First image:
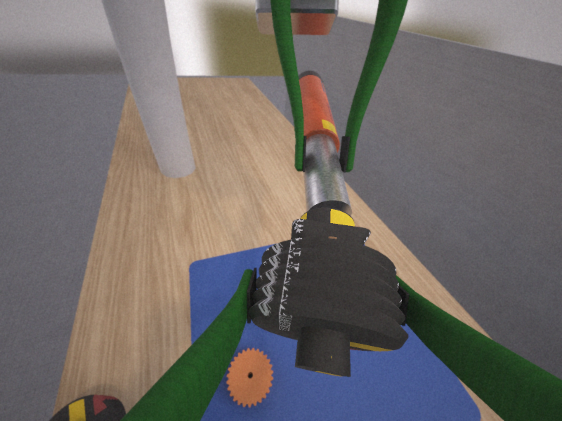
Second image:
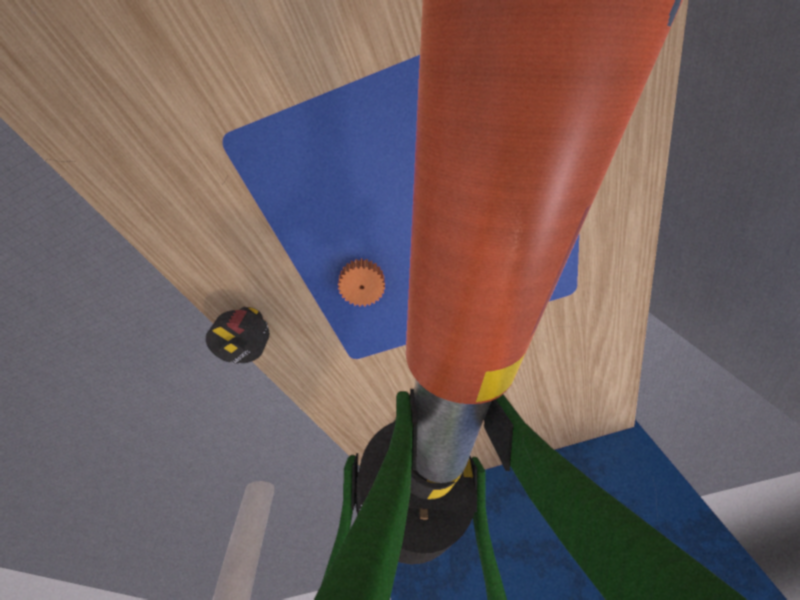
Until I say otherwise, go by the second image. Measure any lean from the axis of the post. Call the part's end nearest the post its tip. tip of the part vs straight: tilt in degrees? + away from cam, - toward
+3°

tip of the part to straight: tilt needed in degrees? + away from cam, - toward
-3°

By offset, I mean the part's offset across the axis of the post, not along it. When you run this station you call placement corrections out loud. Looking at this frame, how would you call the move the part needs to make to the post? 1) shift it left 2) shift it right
2

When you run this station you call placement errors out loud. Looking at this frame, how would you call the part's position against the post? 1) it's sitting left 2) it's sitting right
1

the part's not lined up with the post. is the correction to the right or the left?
to the right

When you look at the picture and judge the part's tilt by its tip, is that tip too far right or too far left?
The tip is too far right.

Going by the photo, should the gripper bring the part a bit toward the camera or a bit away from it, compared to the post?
A bit toward the camera, 1.1 mm.

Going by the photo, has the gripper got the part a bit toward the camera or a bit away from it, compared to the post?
A bit away from the camera, 1.1 mm.
